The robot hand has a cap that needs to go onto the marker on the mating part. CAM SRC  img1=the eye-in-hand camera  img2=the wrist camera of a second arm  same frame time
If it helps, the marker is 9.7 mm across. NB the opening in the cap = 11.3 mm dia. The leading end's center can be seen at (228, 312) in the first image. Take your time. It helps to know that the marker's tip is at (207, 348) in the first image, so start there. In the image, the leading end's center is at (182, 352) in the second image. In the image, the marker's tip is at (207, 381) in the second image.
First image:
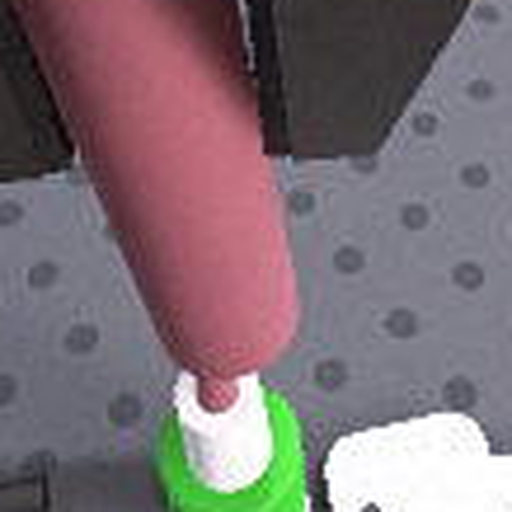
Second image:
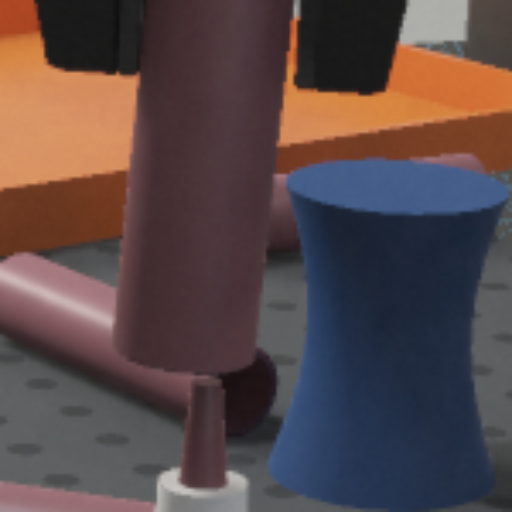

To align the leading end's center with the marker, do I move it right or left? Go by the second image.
right
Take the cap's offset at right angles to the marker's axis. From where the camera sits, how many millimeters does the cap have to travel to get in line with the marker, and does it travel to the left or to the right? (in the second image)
2.5 mm, to the right
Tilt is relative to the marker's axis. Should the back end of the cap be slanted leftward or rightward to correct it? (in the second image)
It should be slanted leftward.
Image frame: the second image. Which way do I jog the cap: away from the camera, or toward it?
away
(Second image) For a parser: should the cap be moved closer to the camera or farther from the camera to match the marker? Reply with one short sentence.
It should be moved farther from the camera.
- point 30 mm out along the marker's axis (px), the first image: (170, 172)
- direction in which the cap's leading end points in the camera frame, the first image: [0.07, 0.68, 0.73]
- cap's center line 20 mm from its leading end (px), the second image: (204, 150)
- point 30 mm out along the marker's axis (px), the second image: (219, 77)
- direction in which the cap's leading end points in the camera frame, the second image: [-0.09, 0.97, 0.24]
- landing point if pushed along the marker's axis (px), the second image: (181, 385)
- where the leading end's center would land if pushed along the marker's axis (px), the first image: (231, 328)
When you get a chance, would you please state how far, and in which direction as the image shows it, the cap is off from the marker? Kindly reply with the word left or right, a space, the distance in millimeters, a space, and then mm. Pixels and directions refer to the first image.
right 2.6 mm
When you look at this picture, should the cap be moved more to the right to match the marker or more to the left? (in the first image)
left
